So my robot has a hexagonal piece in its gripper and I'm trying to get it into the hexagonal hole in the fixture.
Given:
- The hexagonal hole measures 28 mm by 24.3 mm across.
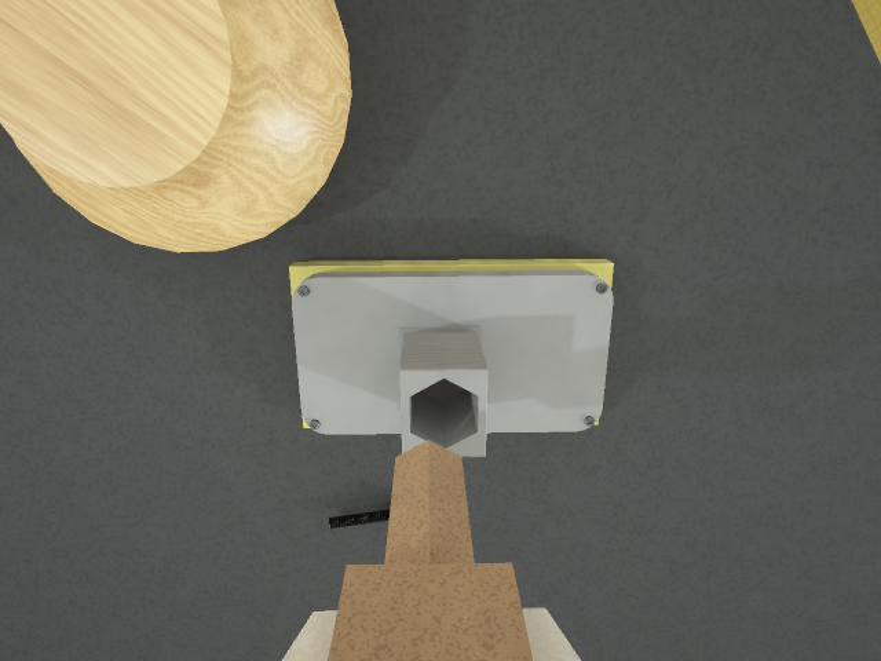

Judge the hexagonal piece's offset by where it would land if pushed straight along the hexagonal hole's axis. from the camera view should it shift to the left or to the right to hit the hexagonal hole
to the right
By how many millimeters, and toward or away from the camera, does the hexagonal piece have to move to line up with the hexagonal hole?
14 mm toward the camera.
